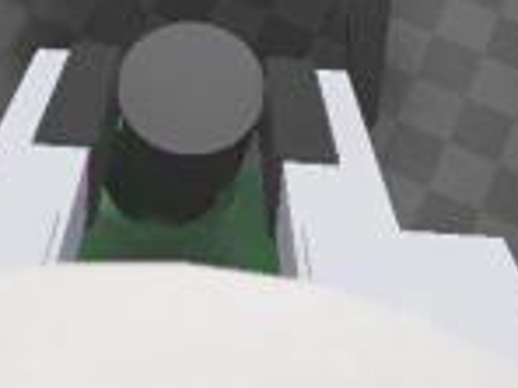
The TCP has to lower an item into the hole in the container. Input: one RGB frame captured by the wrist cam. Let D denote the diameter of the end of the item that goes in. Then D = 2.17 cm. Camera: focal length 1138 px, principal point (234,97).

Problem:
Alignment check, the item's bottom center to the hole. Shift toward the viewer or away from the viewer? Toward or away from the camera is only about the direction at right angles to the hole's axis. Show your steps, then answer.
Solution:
Bottom at (186,145), hole at (164,169)
Gap along the axis ≈ 7.7 mm
Pushed straight in, it lands at (185,162)
Its miss has a component of 7.1 px away from the viewer
Scale that way ≈ 5.15 px/mm
Offset = 7.1 / 5.15 = 1.4 mm
Answer: toward
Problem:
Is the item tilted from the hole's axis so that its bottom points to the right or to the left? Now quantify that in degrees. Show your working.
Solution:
Bottom at (186,145)
20 mm back along its center line: (190,95)
If it were straight, that would be at (190,95)
The difference has a component of 0.4 px to the right
At about 6.33 px/mm, that's 0.4 / 6.33 = 0.1 mm
Its top leans asin(0.1 / 20) = 0° that way
Answer: 0 degrees
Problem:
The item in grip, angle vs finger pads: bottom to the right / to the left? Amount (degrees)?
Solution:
0 degrees
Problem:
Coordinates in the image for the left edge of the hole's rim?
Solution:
(102,166)
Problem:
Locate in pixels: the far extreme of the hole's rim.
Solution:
(167,112)
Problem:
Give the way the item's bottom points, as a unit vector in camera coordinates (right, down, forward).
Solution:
[-0.07, 0.44, 0.90]
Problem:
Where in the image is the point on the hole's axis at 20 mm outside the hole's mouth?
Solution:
(166,122)
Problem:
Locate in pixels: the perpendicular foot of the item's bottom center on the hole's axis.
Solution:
(165,152)
